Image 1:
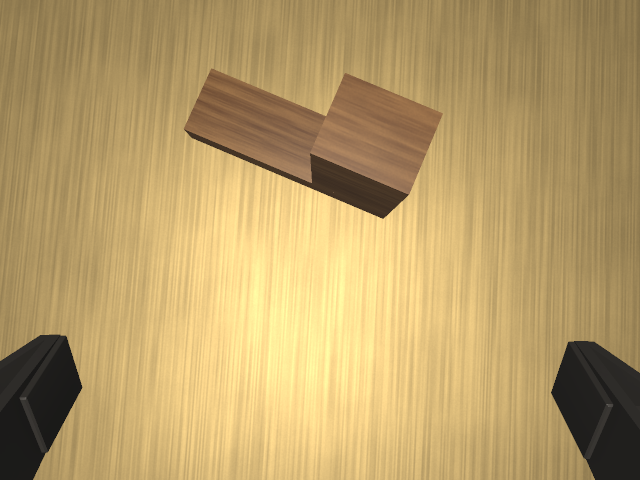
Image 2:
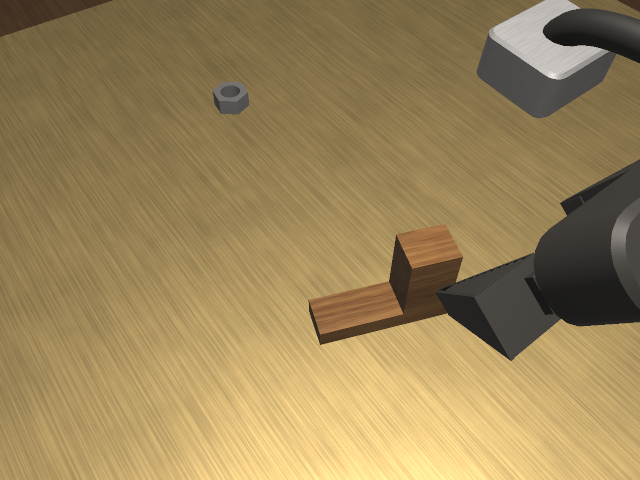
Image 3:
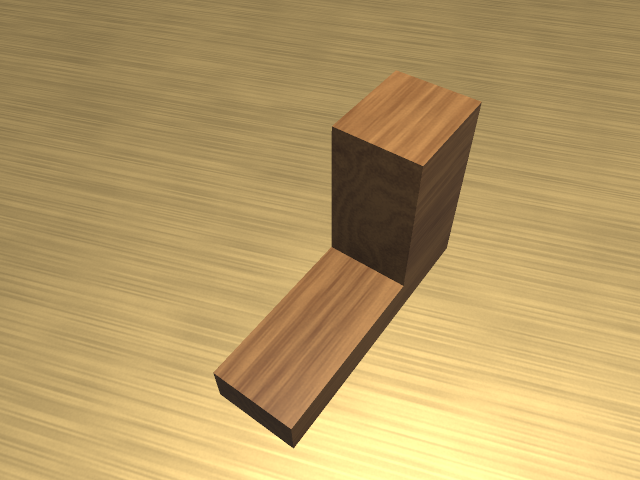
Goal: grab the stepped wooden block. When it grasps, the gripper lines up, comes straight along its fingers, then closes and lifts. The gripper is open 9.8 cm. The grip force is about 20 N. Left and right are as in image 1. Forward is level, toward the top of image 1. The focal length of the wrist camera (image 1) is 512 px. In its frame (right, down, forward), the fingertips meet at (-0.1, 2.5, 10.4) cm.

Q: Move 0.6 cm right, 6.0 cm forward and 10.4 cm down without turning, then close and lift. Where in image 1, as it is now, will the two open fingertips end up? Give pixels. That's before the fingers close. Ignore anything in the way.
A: (212, 175) and (449, 178)

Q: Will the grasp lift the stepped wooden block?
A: No
